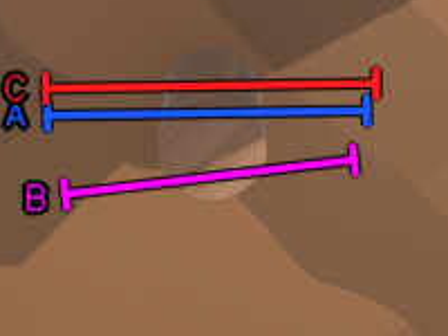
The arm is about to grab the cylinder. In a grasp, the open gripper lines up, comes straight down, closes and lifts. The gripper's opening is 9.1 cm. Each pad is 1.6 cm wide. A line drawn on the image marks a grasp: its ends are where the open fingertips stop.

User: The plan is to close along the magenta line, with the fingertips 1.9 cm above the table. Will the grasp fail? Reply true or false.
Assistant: true
